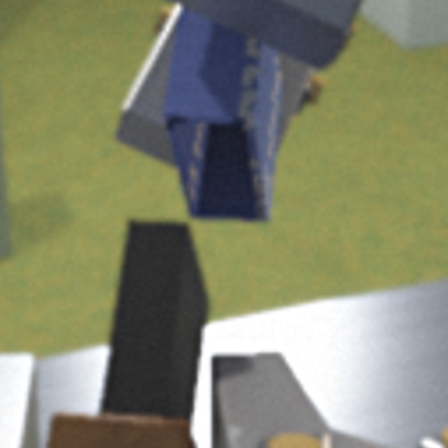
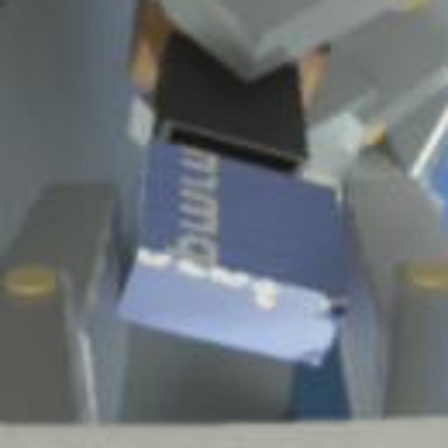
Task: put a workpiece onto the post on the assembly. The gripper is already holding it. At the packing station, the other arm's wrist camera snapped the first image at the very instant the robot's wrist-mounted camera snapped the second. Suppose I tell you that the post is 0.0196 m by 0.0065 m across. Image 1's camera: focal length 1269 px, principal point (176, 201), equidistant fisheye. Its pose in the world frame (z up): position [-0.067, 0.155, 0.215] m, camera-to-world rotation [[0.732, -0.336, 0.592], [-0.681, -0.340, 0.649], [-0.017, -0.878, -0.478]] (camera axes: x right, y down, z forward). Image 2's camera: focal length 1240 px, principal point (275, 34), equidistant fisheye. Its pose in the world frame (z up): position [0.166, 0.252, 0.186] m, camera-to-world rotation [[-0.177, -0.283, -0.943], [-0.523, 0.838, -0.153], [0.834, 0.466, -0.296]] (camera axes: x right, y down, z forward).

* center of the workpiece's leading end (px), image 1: (219, 173)
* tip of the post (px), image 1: (171, 263)
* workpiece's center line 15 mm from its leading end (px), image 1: (231, 69)
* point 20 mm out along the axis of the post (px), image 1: (192, 114)
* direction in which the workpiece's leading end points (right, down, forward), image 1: [-0.12, 0.86, -0.49]
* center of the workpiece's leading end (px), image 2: (230, 194)
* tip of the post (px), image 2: (229, 160)
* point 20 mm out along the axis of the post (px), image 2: (232, 260)
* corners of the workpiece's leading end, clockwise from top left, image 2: (148, 135), (336, 186), (306, 248), (124, 201)
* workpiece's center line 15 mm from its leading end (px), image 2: (232, 277)
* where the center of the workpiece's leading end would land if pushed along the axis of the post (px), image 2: (229, 133)
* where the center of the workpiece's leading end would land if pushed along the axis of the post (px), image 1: (206, 270)

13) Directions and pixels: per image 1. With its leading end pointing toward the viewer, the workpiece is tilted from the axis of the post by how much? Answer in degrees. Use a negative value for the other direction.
0

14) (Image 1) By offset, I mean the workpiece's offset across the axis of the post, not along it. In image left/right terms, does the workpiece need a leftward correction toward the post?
Yes

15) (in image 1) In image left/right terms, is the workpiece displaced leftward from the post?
No

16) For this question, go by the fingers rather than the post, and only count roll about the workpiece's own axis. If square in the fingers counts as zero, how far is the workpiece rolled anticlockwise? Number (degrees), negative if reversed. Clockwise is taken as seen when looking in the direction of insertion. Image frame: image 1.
-20

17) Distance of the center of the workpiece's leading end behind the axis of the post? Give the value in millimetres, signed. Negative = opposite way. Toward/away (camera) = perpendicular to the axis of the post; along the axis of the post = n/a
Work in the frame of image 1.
0.7

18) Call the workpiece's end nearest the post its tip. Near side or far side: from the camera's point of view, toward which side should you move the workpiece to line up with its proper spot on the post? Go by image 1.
Near side
